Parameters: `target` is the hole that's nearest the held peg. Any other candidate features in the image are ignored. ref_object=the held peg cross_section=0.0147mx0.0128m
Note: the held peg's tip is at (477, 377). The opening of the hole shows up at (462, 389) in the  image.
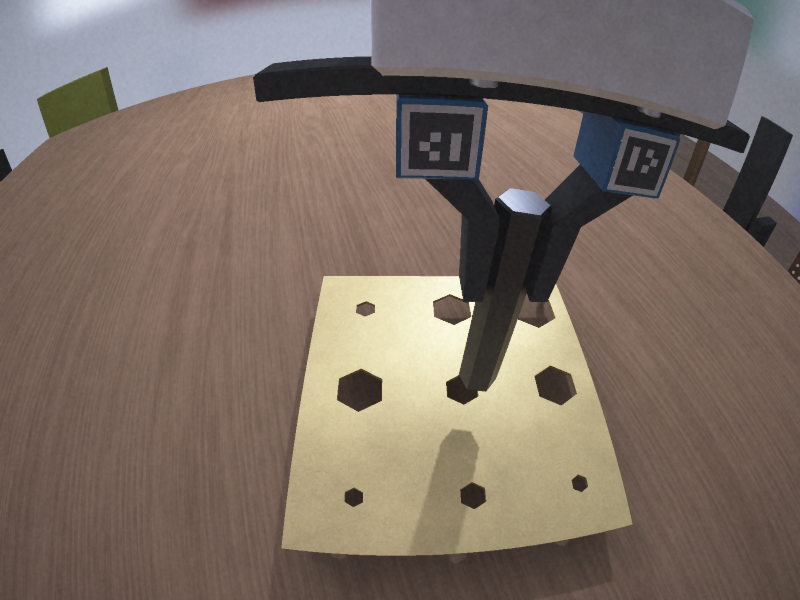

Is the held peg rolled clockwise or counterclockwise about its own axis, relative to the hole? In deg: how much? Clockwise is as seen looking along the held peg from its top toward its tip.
20° counterclockwise

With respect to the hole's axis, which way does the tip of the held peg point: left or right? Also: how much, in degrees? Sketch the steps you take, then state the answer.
Tip at (477, 377)
50 mm back along its center line: (504, 282)
If it were straight, that would be at (504, 282)
The difference has a component of 0.0 px left
At about 3.41 px/mm, that's 0.0 / 3.41 = 0.0 mm
Its top leans asin(0.0 / 50) = 0° that way
Answer: 0°

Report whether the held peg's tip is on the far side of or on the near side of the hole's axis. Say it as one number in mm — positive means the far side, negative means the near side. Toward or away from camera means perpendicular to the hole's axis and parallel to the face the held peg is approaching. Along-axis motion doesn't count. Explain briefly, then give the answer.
Tip at (477, 377), hole at (462, 389)
Gap along the axis ≈ 17.4 mm
Pushed straight in, it lands at (470, 399)
Its miss has a component of 8.1 px to the near side
Scale that way ≈ 1.98 px/mm
Offset = 8.1 / 1.98 = 4.1 mm
Answer: -4.1
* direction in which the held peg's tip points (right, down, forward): [-0.01, 0.70, 0.71]
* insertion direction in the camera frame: [-0.01, 0.70, 0.71]
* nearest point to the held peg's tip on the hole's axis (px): (468, 366)
